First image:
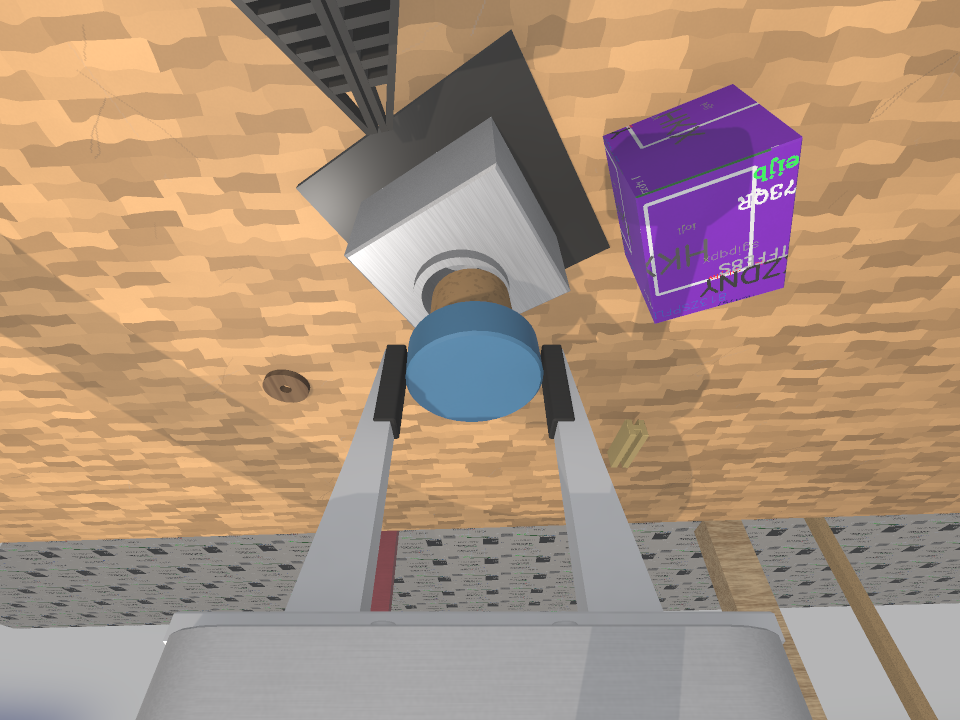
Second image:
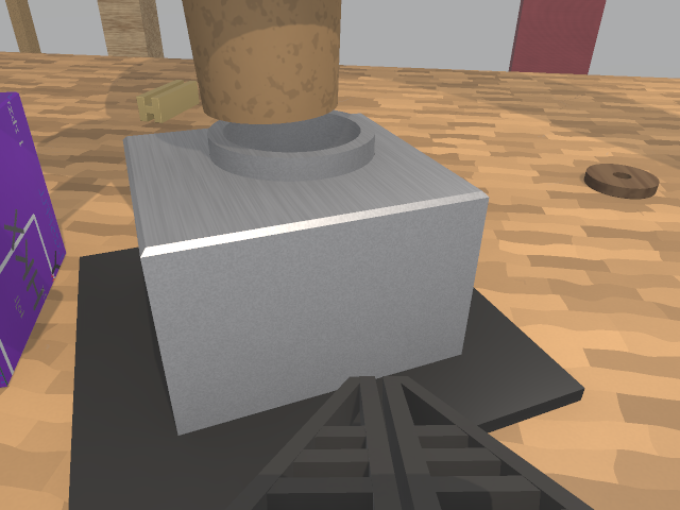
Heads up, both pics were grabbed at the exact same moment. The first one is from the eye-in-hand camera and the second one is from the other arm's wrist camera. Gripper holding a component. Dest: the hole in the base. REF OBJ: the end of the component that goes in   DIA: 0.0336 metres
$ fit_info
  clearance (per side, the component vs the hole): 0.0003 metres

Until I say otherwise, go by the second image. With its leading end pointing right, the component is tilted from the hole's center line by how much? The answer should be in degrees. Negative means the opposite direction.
1.4
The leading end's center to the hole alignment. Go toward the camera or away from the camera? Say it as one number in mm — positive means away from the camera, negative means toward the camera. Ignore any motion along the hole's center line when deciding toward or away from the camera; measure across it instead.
3
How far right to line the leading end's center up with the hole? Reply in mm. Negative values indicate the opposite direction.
5
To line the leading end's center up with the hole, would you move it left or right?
right
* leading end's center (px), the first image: (470, 300)
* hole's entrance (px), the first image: (461, 298)
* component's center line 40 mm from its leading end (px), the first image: (474, 373)
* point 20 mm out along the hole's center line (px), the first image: (461, 330)
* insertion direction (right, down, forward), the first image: [-0.01, -0.73, 0.68]
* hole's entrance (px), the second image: (292, 129)
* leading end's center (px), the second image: (271, 104)
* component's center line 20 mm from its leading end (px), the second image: (263, 11)
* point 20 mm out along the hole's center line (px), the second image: (289, 43)
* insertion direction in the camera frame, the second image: [-0.01, 0.86, 0.51]
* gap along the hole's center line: 7 mm
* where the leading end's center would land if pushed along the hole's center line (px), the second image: (272, 133)
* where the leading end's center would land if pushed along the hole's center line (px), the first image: (470, 289)
